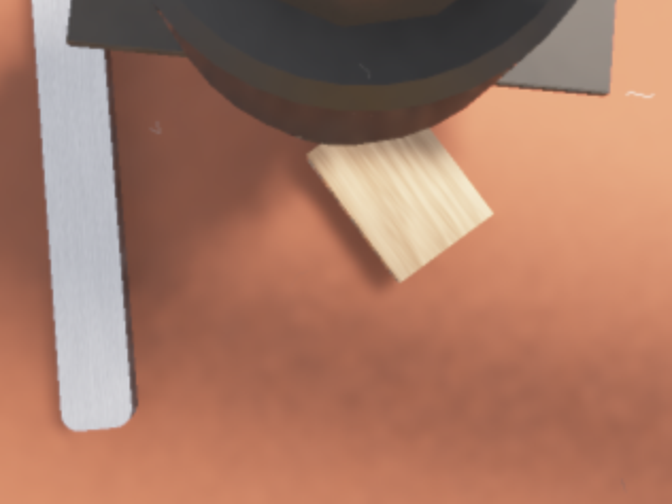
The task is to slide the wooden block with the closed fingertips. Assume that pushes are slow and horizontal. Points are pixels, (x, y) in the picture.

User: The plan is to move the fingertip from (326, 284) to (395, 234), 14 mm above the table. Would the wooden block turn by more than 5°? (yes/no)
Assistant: yes
